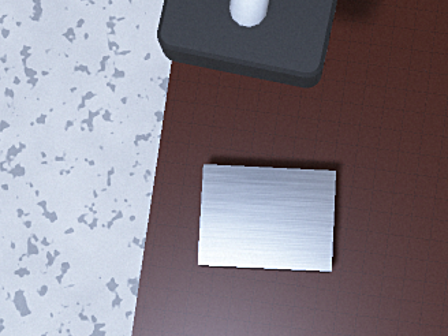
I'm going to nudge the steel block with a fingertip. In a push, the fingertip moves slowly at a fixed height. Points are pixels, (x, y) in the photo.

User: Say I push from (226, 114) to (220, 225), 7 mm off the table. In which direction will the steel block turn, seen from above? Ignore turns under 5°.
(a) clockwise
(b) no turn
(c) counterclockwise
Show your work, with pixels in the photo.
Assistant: In the photo, it goes mostly down.
The center of mass is at (267, 220).
The push's line passes left of the center of mass.
Pushing down, left of the center of mass, turns it counterclockwise.
Answer: c
